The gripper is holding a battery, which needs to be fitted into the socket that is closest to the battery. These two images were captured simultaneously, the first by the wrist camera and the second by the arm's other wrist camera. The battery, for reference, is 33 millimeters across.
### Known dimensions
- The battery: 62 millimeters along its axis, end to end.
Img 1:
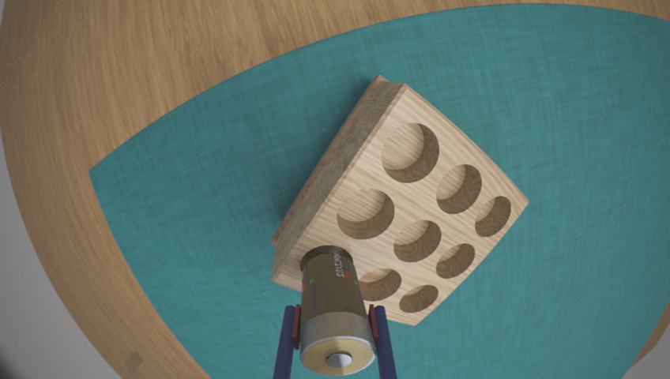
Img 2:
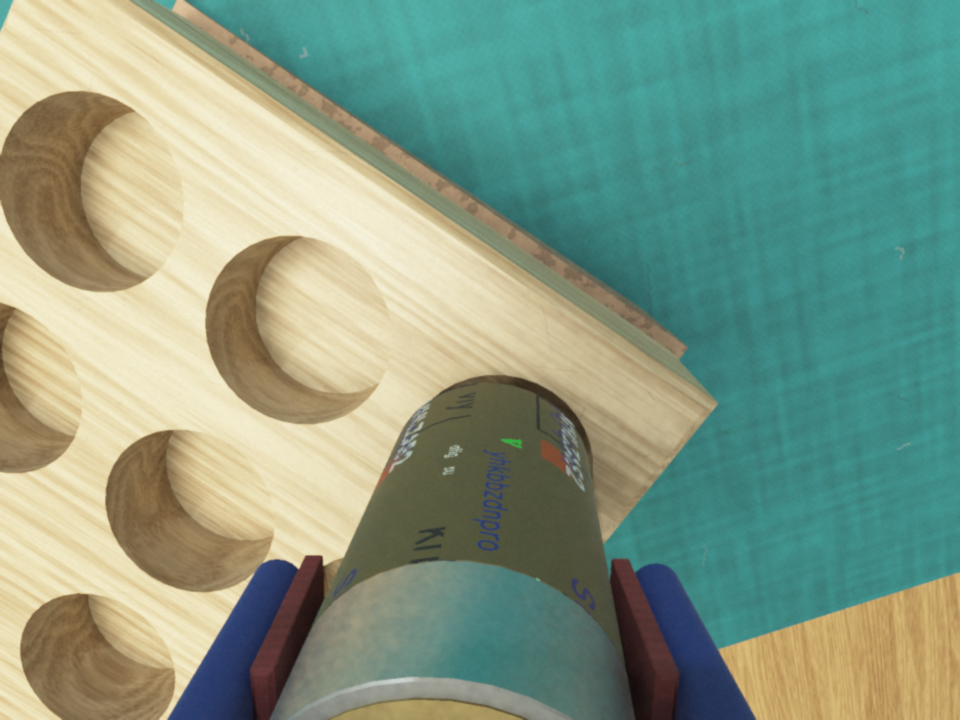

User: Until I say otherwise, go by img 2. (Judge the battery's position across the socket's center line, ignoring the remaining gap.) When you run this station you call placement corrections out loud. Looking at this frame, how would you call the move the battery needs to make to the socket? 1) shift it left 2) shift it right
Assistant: 2

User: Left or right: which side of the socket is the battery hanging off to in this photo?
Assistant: left

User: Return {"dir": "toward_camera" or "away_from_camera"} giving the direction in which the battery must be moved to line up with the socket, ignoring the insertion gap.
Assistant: {"dir": "away_from_camera"}

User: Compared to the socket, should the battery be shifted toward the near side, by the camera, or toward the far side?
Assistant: Toward the far side, 1 mm.

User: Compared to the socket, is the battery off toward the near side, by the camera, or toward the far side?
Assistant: Toward the near side, 1 mm.

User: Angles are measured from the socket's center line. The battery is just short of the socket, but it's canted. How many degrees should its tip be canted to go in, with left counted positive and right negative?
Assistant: -2°

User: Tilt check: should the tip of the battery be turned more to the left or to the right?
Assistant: right

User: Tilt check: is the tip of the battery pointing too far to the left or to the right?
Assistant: left

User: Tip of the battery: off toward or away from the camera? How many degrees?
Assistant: Toward, 5°

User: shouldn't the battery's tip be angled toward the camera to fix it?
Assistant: no
